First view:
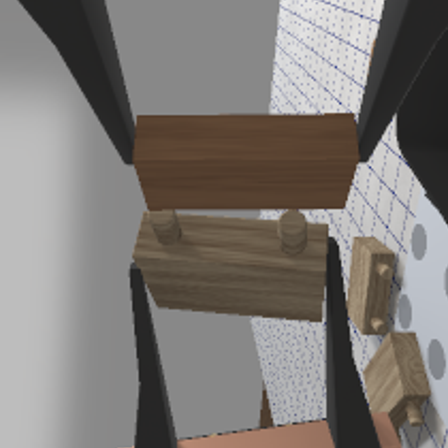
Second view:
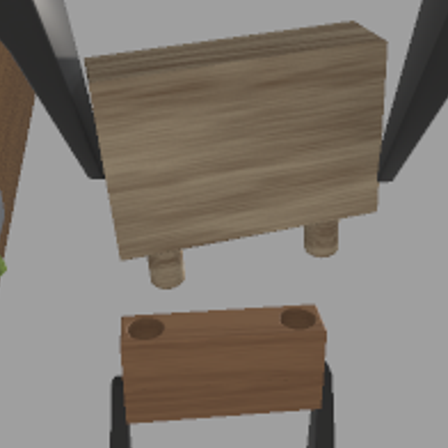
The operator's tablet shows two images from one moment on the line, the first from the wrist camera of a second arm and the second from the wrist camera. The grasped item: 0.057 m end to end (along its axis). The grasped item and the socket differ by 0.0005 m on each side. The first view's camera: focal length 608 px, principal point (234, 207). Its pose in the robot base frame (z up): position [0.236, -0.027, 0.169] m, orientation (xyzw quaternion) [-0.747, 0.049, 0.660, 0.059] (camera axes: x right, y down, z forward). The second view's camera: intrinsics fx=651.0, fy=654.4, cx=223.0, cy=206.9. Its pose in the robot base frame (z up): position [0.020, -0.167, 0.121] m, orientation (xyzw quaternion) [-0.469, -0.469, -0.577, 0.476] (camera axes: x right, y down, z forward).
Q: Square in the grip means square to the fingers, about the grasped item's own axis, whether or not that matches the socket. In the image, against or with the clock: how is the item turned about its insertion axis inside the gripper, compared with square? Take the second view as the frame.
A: against the clock
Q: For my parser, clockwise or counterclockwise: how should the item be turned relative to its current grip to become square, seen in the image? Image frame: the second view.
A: clockwise
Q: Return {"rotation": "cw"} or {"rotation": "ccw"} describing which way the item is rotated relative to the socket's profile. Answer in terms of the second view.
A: {"rotation": "ccw"}
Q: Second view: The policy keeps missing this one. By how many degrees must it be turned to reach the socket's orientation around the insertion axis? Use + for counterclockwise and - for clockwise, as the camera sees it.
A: -7°
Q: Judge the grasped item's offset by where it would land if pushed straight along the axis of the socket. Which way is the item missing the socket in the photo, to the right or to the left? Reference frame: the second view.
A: It's missing it to the right.
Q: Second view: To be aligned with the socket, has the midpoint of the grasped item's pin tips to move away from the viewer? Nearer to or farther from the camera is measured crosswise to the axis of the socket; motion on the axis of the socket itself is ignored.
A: No
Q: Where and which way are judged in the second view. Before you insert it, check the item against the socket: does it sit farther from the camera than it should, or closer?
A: Farther
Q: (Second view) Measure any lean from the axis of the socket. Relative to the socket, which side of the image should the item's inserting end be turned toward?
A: Left
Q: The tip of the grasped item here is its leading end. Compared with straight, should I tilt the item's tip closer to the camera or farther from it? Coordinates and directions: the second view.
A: Closer to the camera.
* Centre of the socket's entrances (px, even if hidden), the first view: (245, 190)
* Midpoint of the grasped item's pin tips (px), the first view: (225, 216)
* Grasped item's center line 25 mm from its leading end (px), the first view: (233, 254)
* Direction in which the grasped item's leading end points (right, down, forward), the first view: [-0.10, -0.54, -0.84]
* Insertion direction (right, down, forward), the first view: [-0.02, -0.47, -0.88]
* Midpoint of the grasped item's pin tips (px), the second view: (246, 264)
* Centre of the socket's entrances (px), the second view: (222, 323)
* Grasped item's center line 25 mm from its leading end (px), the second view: (241, 180)
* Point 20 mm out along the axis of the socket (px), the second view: (222, 258)
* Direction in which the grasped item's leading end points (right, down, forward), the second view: [0.07, 0.86, 0.51]
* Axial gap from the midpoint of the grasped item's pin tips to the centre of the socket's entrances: 17.6 mm
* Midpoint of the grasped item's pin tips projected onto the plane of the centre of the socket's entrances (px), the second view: (245, 320)
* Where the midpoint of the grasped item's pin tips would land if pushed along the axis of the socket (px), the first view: (223, 188)
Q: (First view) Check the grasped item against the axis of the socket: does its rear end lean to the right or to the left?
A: Right
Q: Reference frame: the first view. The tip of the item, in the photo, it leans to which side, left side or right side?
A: left
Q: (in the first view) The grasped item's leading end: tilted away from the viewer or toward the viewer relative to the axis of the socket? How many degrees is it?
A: 5 deg away
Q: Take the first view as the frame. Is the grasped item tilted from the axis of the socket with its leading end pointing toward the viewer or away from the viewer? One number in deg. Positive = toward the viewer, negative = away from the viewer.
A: -5
